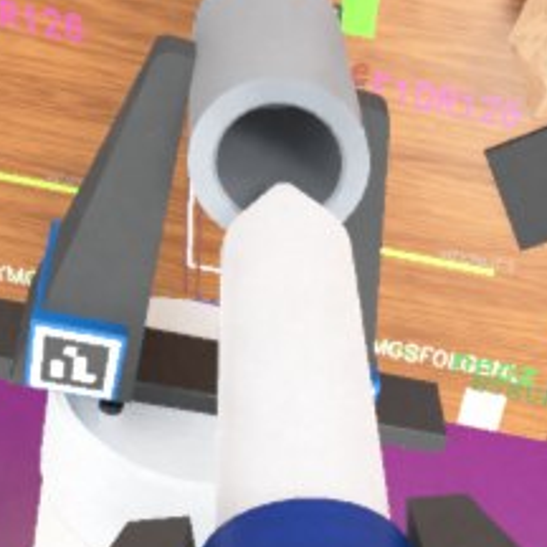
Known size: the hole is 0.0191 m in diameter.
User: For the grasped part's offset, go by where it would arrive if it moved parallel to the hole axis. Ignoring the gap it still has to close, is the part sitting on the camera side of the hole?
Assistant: No

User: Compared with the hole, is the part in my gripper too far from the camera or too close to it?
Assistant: It's too far from the camera.

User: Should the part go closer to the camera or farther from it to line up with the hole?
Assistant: Closer
